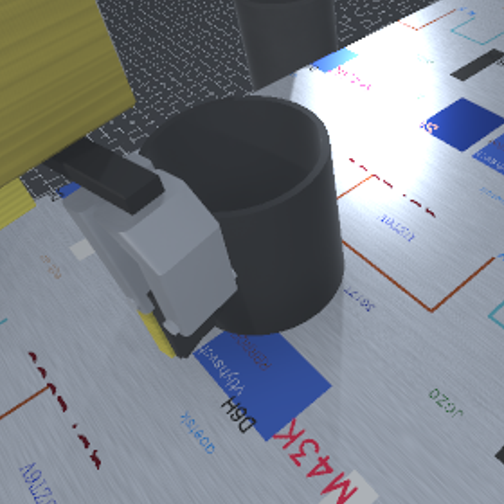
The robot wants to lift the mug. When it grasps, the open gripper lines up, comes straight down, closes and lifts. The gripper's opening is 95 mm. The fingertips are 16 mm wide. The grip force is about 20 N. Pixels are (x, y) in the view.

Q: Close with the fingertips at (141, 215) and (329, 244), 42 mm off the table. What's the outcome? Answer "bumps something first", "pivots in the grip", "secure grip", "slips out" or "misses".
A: secure grip
